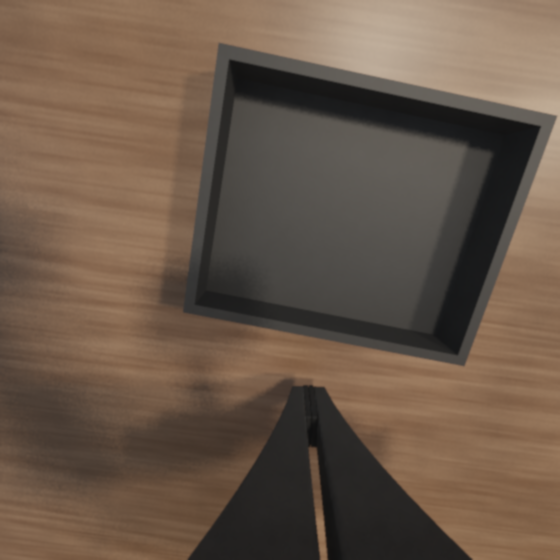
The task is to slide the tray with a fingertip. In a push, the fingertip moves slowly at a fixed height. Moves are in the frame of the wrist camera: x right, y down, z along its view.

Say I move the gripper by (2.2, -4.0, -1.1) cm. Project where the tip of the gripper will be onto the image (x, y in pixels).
(365, 307)

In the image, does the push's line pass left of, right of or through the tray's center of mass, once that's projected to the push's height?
Right of it

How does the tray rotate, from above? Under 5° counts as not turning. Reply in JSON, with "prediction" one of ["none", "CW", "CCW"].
{"prediction": "CCW"}
